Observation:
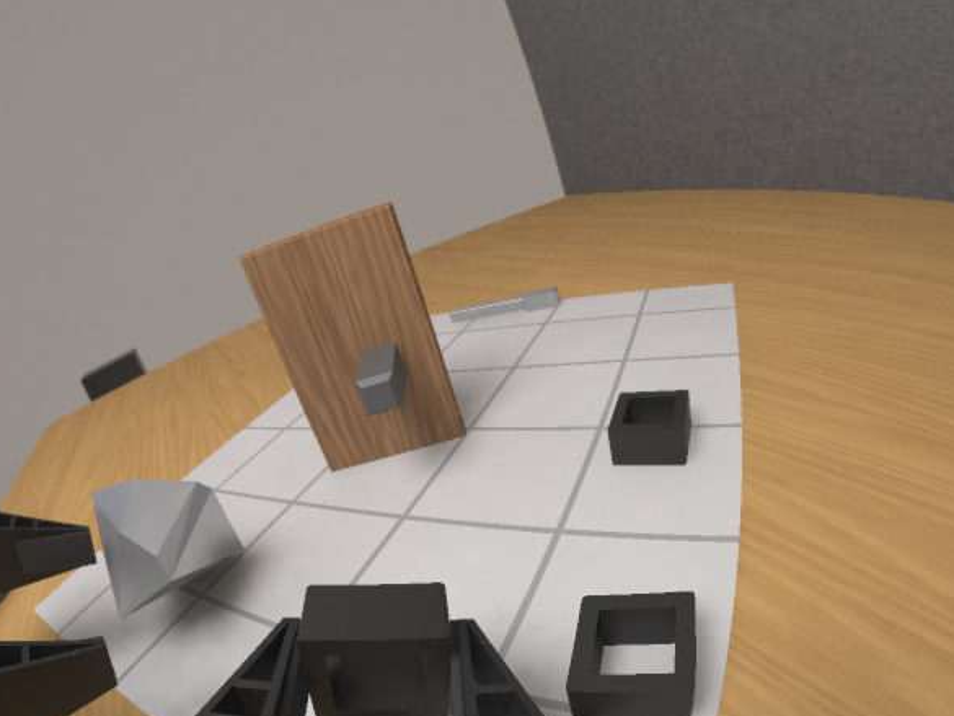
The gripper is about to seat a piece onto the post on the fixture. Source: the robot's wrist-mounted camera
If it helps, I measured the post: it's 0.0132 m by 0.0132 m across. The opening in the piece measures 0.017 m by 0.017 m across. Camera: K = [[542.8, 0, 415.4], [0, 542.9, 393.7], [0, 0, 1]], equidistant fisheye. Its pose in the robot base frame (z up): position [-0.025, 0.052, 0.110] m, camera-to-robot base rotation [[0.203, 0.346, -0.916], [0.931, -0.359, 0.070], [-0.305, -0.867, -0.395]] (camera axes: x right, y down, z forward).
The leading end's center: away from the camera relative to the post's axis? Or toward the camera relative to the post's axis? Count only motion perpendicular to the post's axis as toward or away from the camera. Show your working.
Leading end at (379, 629), post at (379, 396)
Gap along the axis ≈ 89.7 mm
Pushed straight on, it lands at (394, 421)
Its miss has a component of 22.5 px away from the camera
Scale that way ≈ 2.71 px/mm
Offset = 22.5 / 2.71 = 8.3 mm
Final answer: away
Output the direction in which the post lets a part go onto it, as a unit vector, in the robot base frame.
[-0.98, 0.21, 0.00]
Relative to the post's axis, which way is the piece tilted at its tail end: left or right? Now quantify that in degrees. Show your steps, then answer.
Leading end at (379, 629)
10 mm back along its center line: (378, 668)
If it were straight, that would be at (376, 669)
The difference has a component of 2.1 px right
At about 5.46 px/mm, that's 2.1 / 5.46 = 0.4 mm
Its tail end leans asin(0.4 / 10) = 2° that way, so its leading end points left
Final answer: right, 2°
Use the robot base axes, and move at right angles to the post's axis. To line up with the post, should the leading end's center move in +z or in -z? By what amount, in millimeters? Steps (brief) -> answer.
Move right ≈ -5.9 mm, along [0.19, 0.89, -0.42]
Move away from the camera ≈ -8.3 mm, along [-0.09, -0.41, -0.91]
z: -5.9 × -0.42 + -8.3 × -0.91 = 10.0 mm
Final answer: +z, 10.0 mm
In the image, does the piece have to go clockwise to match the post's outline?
No.
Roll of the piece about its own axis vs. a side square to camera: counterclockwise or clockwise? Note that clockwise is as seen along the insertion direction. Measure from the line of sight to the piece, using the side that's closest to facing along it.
counterclockwise
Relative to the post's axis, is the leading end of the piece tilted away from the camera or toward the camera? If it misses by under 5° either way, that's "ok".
ok
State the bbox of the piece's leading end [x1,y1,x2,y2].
[305, 580, 445, 668]
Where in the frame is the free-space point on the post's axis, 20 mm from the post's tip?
(375, 425)
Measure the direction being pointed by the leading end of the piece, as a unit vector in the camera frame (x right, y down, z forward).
[-0.04, -0.40, 0.92]
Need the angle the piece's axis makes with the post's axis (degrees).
3°
